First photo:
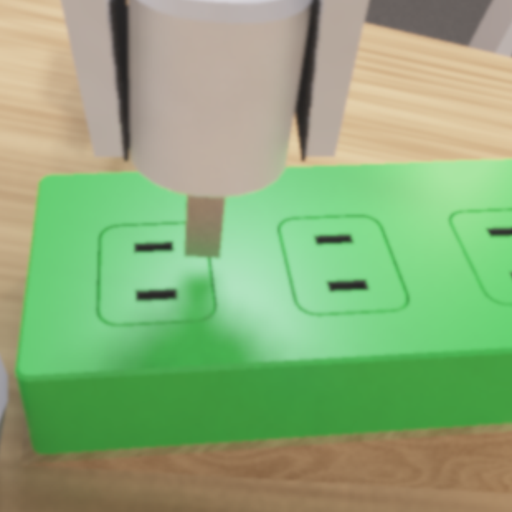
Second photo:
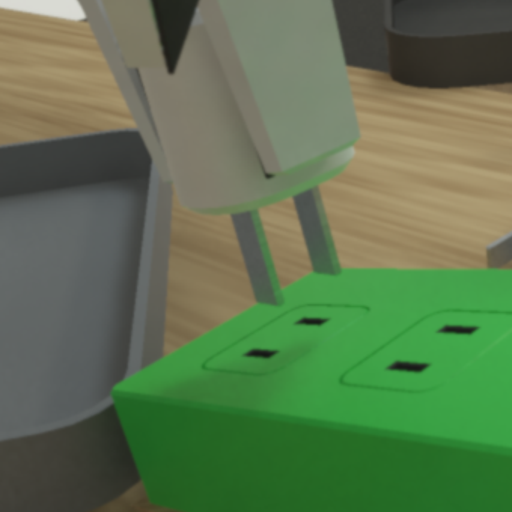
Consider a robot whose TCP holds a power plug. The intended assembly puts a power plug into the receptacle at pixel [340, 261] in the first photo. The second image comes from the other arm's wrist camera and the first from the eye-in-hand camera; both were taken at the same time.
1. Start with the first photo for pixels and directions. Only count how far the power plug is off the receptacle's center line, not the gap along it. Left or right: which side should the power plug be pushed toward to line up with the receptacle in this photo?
right

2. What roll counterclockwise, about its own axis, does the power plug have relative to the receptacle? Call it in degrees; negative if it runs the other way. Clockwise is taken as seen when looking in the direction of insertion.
-5

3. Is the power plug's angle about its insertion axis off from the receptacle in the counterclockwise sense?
No.

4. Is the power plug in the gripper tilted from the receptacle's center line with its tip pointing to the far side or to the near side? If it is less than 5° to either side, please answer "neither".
neither

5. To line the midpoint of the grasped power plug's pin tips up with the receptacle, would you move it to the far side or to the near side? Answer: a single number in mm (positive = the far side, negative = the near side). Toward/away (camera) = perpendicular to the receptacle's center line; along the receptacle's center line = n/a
6.6

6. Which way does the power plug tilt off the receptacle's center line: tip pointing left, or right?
Left
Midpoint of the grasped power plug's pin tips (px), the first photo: (202,231)
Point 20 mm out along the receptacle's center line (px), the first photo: (356,180)
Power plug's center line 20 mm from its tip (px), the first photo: (208,140)
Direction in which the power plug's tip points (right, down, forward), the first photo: [-0.06, 0.76, 0.65]
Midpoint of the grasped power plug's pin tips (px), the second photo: (300,288)
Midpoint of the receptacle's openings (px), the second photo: (433,347)
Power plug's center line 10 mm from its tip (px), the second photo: (284,234)
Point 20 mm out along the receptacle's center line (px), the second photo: (399,229)
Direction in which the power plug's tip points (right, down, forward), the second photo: [0.23, 0.95, 0.22]
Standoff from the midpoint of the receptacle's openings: 9.9 mm
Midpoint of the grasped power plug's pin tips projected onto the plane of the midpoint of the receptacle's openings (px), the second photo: (316,340)
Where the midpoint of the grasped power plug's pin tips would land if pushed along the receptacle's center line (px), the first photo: (201,270)

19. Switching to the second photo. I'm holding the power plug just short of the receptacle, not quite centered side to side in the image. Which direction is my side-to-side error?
Leftward.

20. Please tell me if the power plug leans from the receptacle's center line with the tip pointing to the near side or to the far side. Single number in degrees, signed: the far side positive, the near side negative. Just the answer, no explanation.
1

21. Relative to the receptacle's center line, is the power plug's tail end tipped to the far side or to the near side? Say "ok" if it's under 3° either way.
ok
